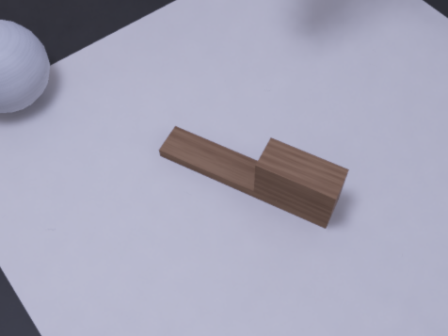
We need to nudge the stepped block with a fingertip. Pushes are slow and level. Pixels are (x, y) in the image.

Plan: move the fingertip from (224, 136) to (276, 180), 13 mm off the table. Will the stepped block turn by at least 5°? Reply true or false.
false
